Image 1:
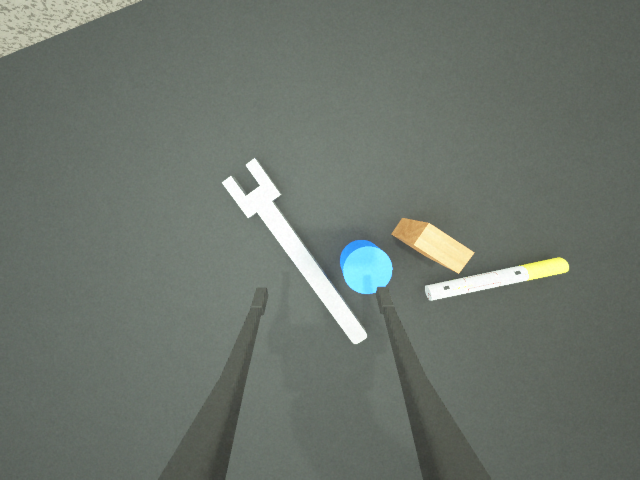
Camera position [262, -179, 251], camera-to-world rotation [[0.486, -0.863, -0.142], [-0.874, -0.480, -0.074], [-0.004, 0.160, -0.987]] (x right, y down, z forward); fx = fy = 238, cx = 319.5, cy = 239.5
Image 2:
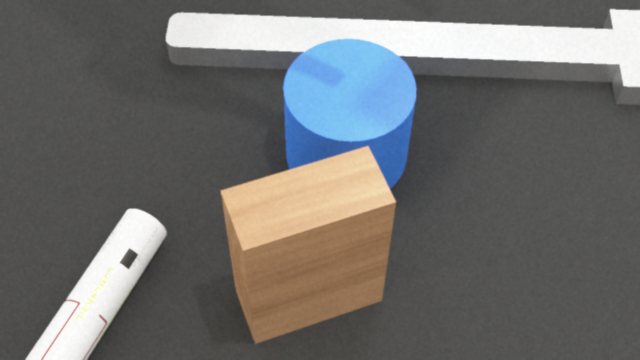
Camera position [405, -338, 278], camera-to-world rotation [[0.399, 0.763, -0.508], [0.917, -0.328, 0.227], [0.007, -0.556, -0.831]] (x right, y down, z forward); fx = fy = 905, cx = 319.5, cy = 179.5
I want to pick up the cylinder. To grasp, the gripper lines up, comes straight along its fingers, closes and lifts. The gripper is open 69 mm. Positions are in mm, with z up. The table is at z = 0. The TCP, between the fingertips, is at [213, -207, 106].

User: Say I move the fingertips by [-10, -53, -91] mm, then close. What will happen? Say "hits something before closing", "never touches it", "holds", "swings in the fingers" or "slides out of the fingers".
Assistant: never touches it
